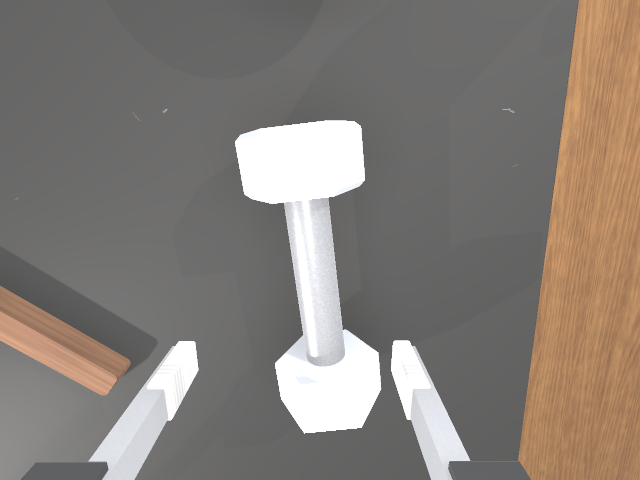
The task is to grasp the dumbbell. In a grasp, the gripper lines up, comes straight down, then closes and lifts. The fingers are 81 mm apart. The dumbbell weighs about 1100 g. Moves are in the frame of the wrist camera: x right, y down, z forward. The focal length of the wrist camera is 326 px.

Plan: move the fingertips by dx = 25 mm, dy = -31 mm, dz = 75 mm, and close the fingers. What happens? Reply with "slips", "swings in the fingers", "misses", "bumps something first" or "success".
success

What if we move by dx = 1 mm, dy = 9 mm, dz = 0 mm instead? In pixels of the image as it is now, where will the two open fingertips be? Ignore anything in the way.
[199, 377] and [394, 377]

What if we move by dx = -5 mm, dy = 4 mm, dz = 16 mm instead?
[198, 353] and [372, 352]

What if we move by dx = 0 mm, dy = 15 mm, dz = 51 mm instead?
[230, 350] and [372, 350]

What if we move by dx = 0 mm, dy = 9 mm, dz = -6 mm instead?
[191, 384] and [395, 384]
